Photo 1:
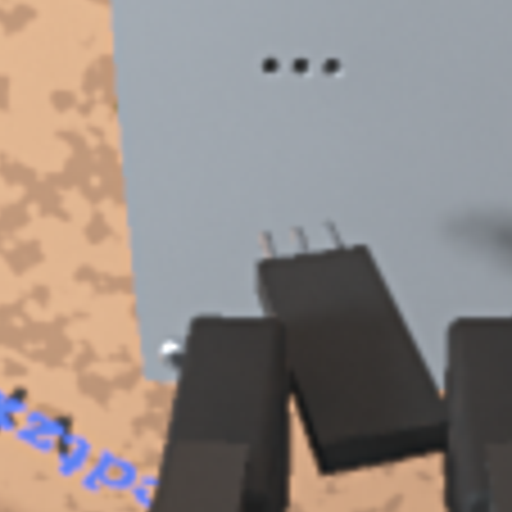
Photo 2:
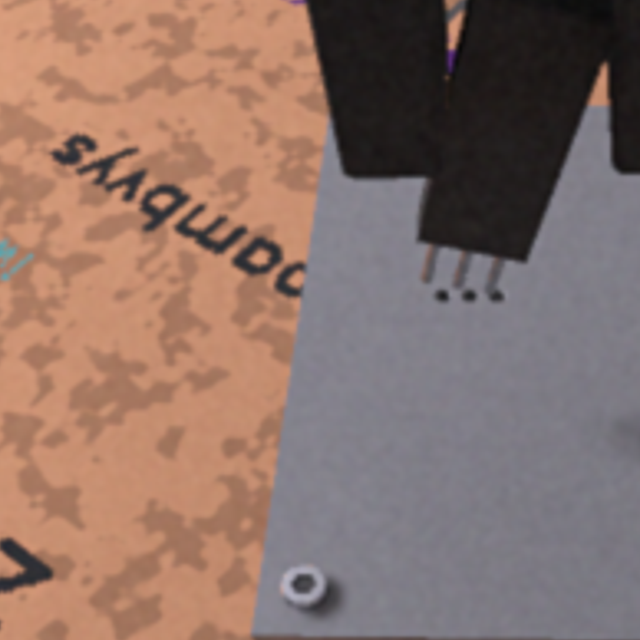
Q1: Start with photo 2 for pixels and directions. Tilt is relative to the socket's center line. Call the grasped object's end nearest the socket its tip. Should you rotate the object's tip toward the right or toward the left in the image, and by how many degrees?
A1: Toward the right, 16°

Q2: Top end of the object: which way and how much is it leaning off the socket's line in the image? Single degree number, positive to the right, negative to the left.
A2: 16°

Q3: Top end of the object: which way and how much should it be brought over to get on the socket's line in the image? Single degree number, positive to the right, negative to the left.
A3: -16°

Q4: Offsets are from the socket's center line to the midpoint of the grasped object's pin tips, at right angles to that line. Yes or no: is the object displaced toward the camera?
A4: Yes

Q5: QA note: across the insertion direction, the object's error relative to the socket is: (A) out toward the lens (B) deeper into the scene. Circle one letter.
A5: A

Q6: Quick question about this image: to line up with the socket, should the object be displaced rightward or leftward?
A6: It should be displaced rightward.

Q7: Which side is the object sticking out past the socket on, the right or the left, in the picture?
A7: left

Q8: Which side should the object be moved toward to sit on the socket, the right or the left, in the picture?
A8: right

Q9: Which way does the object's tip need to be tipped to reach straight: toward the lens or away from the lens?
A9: Toward the lens, by 3°.
